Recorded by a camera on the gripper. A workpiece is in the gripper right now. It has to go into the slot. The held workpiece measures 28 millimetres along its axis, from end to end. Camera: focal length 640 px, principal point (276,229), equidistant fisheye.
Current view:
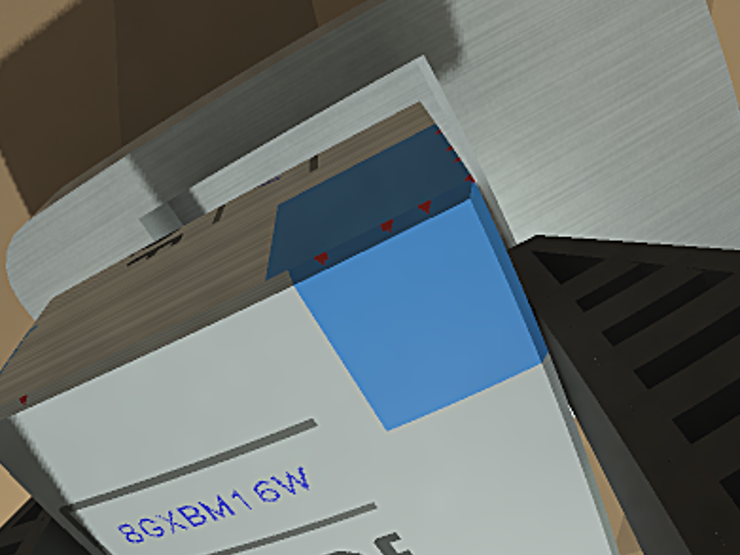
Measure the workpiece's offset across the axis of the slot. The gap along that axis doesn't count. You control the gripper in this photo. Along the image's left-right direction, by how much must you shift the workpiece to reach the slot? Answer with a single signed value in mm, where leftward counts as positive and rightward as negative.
-6.5 mm

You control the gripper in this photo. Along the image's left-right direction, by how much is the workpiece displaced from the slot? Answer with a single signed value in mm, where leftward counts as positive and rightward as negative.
+6.5 mm

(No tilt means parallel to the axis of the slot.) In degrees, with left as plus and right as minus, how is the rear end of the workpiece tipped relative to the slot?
+2°
